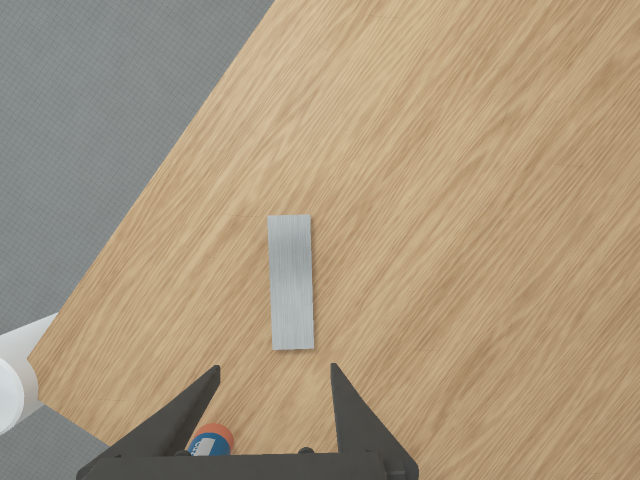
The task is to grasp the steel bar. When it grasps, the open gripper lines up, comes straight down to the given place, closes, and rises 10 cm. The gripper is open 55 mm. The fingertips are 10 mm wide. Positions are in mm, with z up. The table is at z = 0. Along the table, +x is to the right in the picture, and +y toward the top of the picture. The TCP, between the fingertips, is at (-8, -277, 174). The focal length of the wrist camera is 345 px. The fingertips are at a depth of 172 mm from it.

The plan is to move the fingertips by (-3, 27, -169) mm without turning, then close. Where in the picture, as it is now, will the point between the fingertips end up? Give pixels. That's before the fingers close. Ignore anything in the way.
(290, 265)

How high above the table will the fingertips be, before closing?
5 mm

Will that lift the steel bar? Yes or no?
Yes

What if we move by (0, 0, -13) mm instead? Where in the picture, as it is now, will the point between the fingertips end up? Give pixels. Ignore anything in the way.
(278, 361)

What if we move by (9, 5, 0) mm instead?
(294, 363)

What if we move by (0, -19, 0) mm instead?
(276, 408)

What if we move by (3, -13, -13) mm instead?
(284, 384)

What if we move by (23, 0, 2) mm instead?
(321, 374)

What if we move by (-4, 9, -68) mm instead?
(280, 314)

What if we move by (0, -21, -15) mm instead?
(279, 397)

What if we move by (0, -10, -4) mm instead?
(276, 386)
